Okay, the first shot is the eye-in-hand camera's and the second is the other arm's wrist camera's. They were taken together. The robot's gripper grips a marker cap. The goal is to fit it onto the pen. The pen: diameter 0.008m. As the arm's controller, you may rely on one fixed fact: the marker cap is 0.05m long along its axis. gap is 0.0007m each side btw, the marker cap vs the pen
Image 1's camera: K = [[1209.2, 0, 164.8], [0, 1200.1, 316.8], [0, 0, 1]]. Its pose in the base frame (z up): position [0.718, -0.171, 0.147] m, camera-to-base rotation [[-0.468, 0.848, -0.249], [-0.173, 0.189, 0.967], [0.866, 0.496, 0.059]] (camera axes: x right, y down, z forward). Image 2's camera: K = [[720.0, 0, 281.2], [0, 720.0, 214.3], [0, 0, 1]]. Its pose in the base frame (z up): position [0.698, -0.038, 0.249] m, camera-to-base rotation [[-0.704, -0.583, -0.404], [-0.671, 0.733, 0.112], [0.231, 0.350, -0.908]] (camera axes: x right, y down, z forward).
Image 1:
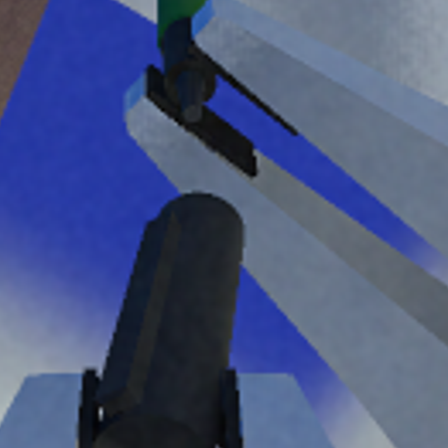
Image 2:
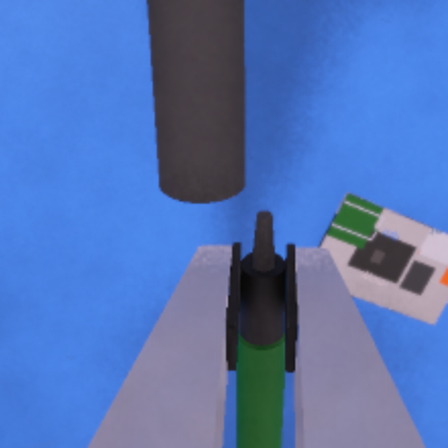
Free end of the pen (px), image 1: (192, 114)
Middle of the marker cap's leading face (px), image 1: (199, 232)
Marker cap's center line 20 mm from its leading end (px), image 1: (184, 308)
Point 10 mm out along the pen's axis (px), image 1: (194, 148)
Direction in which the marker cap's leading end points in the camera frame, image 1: [0.11, -0.50, 0.86]
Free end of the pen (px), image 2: (264, 214)
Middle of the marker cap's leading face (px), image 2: (202, 185)
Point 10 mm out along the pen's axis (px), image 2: (265, 159)
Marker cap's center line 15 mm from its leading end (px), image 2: (198, 79)
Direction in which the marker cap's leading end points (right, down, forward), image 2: [-0.02, 0.89, 0.45]
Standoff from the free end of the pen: 10.4 mm
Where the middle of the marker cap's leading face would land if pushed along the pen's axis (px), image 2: (204, 246)
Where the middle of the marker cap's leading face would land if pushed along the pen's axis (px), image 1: (197, 193)
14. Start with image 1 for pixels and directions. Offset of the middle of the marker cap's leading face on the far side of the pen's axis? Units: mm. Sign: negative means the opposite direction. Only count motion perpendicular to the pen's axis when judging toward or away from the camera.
12.0
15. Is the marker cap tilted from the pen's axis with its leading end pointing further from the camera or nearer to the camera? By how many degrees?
5 degrees further
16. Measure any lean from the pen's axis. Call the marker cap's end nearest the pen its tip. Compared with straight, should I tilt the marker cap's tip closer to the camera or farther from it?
Closer to the camera.
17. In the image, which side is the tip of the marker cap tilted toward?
Right
